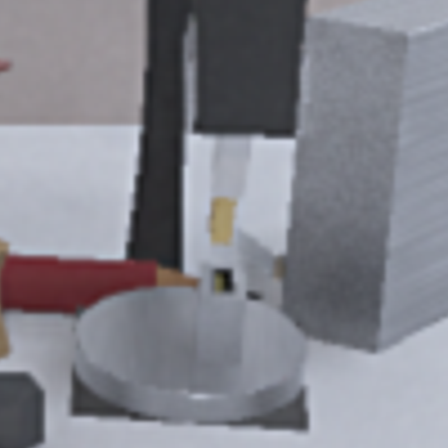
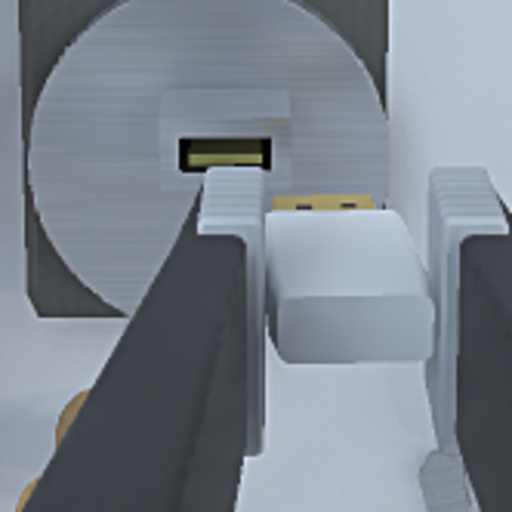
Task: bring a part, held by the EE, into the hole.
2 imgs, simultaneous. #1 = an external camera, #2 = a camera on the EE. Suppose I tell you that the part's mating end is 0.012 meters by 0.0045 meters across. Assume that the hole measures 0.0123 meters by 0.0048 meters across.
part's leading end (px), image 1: (219, 232)
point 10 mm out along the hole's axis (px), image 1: (226, 240)
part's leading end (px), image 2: (322, 212)
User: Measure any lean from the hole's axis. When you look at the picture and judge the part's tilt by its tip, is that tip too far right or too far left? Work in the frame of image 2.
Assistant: The tip is too far left.
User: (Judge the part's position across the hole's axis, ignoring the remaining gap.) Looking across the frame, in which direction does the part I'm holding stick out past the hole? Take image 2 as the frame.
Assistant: To the right.
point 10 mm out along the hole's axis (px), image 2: (224, 176)
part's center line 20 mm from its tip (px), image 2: (336, 261)
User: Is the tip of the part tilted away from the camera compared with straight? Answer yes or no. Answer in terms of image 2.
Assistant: yes
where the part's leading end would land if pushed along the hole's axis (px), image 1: (213, 305)
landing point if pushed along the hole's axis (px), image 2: (316, 171)
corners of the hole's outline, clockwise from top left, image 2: (178, 137), (271, 136), (271, 171), (179, 172)
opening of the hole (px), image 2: (225, 154)
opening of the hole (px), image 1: (223, 281)
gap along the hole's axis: 1.75 cm
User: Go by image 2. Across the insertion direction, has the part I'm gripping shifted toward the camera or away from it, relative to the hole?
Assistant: It has shifted away from the camera.
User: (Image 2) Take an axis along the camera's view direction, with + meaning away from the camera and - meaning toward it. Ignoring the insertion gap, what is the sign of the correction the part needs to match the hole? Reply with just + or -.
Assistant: -
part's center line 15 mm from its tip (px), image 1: (228, 169)
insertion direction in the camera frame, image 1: [-0.06, 0.90, 0.43]
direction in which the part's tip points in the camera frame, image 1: [-0.10, 0.88, 0.46]
